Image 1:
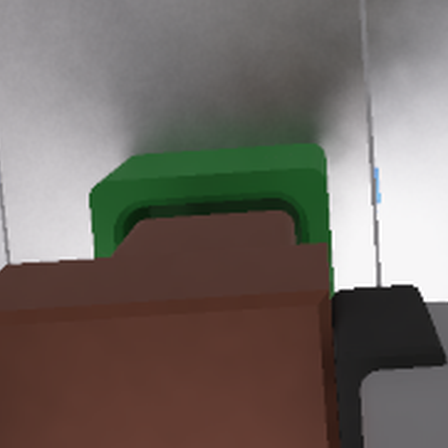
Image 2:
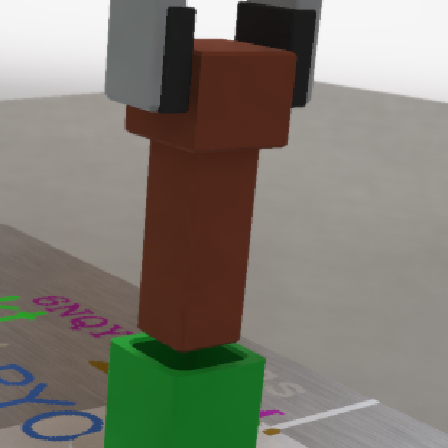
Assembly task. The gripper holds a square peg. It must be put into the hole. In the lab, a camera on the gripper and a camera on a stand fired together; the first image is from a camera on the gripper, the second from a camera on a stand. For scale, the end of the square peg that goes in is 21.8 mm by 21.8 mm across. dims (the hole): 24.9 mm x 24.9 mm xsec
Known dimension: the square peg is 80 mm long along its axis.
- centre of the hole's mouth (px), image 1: (215, 291)
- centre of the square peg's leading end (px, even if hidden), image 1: (219, 292)
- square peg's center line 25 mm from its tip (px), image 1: (205, 334)
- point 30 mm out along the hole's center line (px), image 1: (197, 342)
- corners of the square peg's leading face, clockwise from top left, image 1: (140, 226), (286, 216), (296, 358), (153, 367)
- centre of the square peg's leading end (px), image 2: (188, 336)
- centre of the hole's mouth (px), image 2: (187, 349)
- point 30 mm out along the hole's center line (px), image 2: (196, 246)
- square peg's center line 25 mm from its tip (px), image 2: (195, 250)
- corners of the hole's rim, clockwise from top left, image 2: (126, 341), (196, 329), (249, 357), (178, 371)
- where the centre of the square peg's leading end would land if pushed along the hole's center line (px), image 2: (186, 350)
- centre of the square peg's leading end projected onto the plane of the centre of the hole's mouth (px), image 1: (221, 286)
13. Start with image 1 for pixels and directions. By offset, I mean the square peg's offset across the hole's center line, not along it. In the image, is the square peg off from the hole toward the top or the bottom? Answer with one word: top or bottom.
top
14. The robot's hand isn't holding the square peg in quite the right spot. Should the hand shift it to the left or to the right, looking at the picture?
It should shift it to the left.
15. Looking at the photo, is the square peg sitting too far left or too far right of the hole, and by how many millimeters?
Too far right, 1 mm
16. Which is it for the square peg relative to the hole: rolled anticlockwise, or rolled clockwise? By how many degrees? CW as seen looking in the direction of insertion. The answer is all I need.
0°
